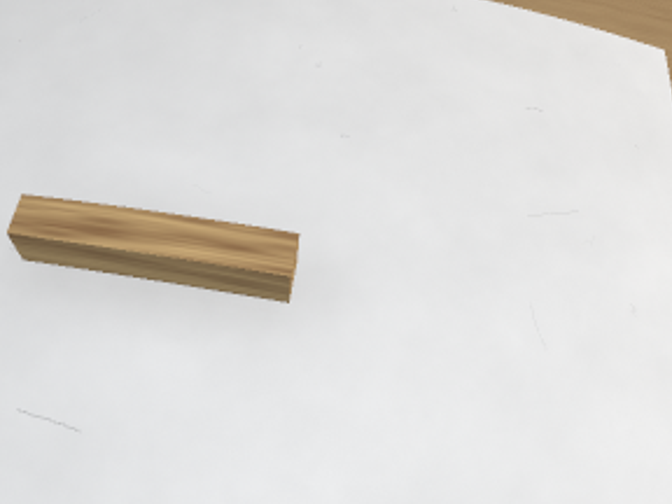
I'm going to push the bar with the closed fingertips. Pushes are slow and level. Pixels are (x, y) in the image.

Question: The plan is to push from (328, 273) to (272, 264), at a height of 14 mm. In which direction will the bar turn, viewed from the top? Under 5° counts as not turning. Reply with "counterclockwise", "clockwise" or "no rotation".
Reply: no rotation
